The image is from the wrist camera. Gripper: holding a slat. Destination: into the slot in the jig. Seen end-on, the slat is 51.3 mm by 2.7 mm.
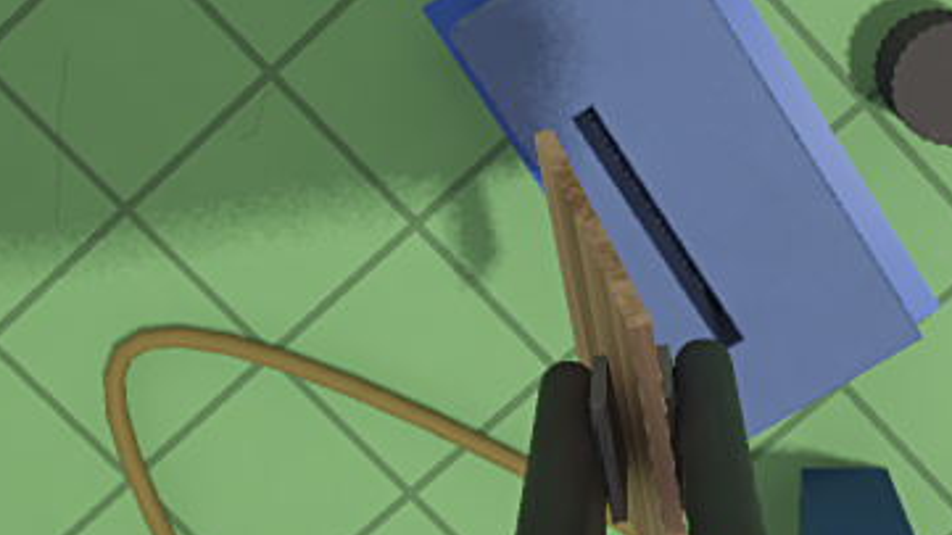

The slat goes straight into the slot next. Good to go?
Not yet. Swing the slat's back end 14° left and 11° up in the image, pivoting on its leading end. Twist it 22° counterclockwise, as seen from its back end. Shift the slat 14.5 mm right and 4.9 mm down in the image. Then guide it straight in.
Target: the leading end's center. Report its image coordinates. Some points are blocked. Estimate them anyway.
[570, 279]
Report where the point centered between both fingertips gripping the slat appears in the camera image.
[641, 404]
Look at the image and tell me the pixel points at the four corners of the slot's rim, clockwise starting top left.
[571, 118], [592, 105], [744, 339], [723, 352]
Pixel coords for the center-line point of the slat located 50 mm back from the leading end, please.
[656, 472]
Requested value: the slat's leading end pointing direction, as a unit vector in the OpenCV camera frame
[-0.23, -0.39, 0.89]
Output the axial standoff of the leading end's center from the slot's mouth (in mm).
45.9 mm
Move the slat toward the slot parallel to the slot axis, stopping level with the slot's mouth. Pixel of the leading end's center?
[580, 205]
